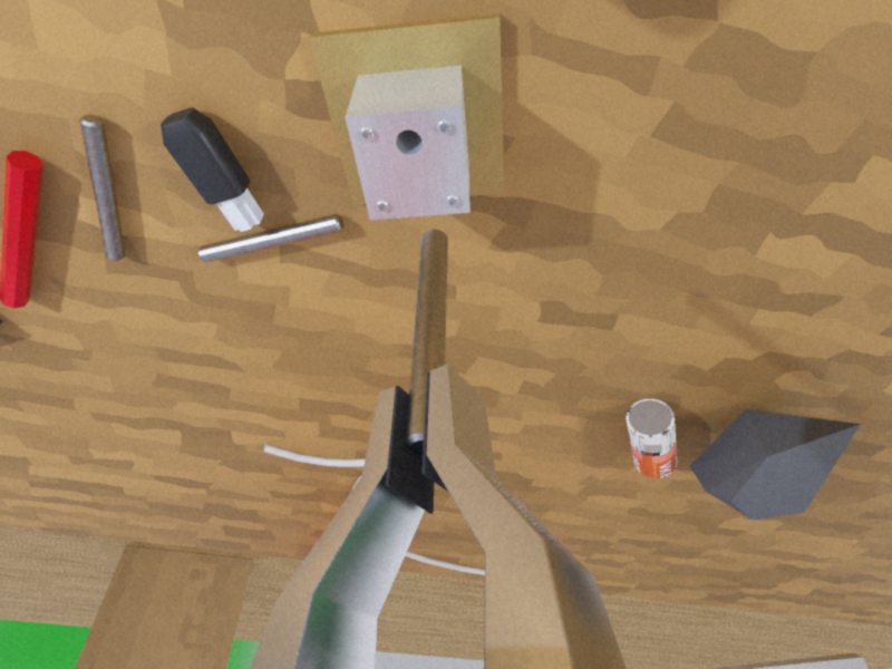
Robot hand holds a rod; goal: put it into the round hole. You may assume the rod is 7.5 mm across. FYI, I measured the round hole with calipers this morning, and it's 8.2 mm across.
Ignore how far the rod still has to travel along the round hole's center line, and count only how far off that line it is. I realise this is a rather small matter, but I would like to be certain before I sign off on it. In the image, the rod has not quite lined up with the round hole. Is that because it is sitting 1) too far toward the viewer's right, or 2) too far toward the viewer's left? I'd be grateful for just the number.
1

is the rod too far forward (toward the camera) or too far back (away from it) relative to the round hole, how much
too far back, 9 mm

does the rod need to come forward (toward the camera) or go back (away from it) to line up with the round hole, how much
forward, 9 mm
